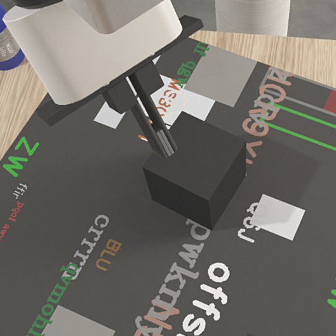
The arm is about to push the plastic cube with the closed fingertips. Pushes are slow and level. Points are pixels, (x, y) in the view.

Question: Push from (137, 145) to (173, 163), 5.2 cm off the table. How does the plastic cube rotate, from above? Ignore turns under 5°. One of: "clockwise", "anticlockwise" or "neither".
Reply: anticlockwise
